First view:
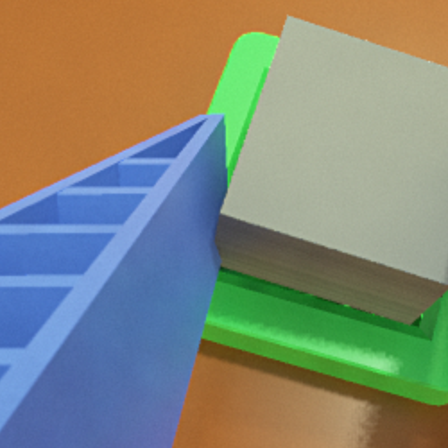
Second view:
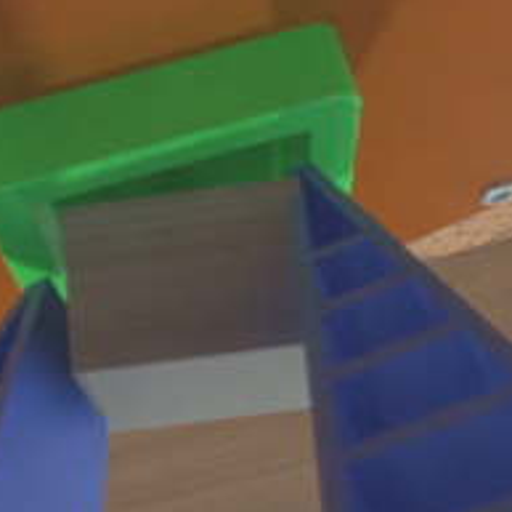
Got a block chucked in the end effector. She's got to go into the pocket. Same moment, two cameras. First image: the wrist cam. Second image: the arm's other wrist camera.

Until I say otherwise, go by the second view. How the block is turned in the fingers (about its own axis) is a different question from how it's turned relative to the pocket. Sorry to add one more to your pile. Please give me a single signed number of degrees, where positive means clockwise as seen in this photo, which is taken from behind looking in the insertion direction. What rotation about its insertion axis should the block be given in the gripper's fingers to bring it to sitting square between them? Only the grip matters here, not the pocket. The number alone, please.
-15
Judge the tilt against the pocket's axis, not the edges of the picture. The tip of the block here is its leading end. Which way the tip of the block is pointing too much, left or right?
It points too much to the right.
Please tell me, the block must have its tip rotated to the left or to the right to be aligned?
To the left.
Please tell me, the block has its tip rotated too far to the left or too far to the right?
Too far to the right.
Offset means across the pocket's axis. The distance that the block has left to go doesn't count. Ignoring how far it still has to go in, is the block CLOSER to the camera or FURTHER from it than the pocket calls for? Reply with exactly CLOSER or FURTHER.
CLOSER
